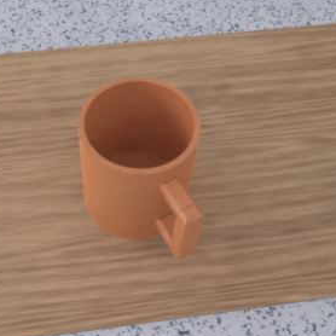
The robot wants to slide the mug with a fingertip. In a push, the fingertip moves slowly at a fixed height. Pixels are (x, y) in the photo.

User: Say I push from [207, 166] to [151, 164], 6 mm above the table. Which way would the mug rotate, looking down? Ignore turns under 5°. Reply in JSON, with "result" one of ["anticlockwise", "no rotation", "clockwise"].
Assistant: {"result": "anticlockwise"}

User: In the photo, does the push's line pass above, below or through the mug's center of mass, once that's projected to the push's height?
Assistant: Above it
